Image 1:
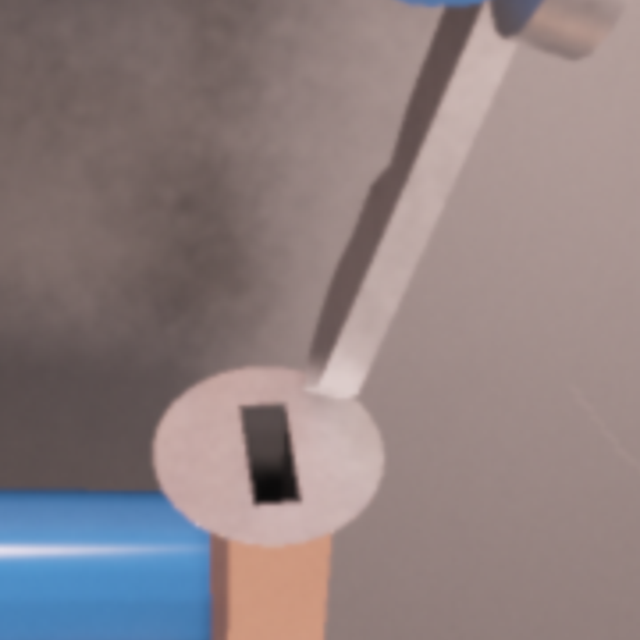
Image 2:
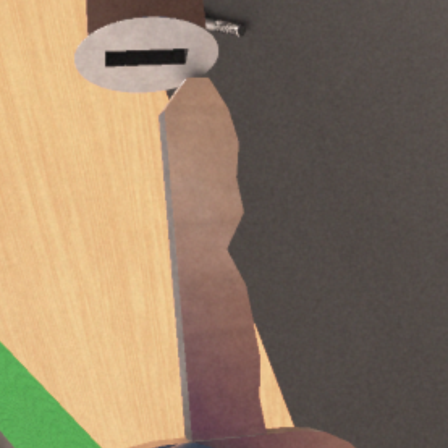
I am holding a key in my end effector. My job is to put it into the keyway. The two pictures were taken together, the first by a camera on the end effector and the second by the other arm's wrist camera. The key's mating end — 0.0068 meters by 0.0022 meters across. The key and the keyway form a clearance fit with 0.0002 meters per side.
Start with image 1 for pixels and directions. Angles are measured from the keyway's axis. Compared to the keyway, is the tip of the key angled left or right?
Left.

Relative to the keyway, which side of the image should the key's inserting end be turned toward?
Right

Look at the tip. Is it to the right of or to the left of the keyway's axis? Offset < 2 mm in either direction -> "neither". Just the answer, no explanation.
right

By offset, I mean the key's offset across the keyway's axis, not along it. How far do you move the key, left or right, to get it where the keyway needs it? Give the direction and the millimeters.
3 mm left

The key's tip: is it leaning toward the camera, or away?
toward

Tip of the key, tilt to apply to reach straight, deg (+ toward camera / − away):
-4°

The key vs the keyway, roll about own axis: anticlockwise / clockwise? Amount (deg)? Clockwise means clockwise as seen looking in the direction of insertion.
9° clockwise

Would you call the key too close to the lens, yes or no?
No

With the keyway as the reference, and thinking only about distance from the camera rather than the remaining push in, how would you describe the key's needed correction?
Closer to the camera
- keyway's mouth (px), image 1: (269, 453)
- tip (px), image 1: (323, 382)
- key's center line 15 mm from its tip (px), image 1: (405, 194)
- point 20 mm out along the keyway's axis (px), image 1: (278, 197)
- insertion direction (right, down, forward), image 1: [-0.17, 0.58, 0.80]
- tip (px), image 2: (194, 80)
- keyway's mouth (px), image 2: (146, 57)
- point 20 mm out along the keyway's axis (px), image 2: (163, 275)
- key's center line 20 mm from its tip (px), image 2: (214, 300)
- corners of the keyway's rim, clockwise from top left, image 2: (105, 50), (188, 47), (185, 63), (105, 66)
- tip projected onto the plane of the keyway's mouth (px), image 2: (193, 76)
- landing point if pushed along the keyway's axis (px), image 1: (323, 387)
